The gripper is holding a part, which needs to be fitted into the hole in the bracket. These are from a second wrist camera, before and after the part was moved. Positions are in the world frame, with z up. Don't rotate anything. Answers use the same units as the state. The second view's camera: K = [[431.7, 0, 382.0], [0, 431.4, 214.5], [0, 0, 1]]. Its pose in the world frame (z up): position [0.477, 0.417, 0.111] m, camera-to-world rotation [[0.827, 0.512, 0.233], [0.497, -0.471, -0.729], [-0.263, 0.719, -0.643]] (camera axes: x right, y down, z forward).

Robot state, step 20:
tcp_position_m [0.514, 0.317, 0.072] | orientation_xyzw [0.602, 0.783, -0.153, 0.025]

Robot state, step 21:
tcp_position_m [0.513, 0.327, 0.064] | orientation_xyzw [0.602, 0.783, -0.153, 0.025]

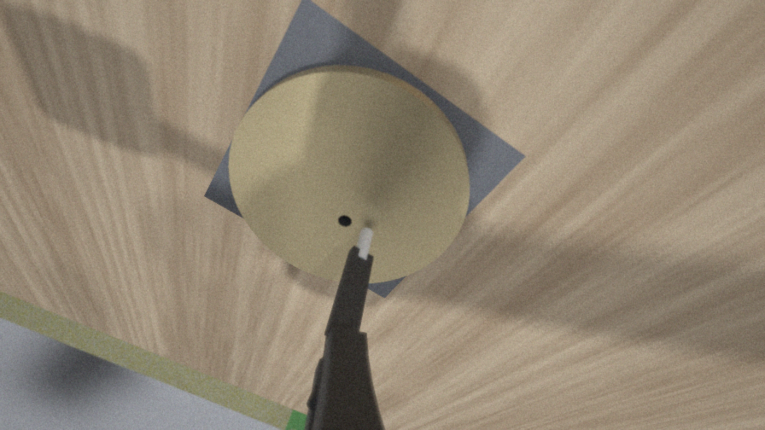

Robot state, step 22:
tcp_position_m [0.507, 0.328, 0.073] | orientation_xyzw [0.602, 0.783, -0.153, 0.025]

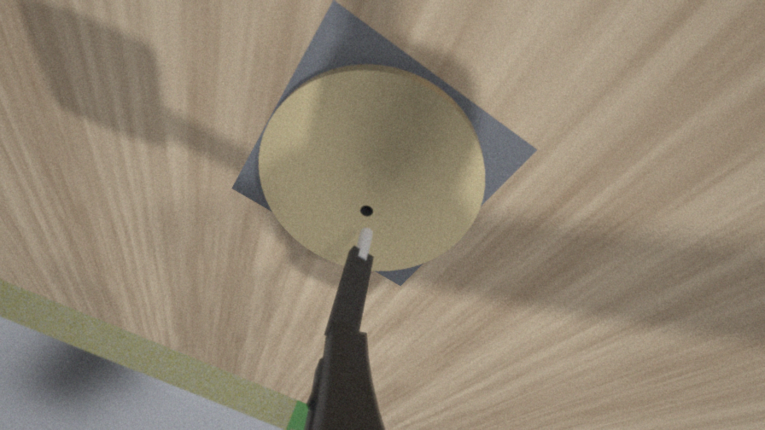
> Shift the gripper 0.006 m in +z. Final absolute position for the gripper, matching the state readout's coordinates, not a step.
[0.507, 0.328, 0.079]
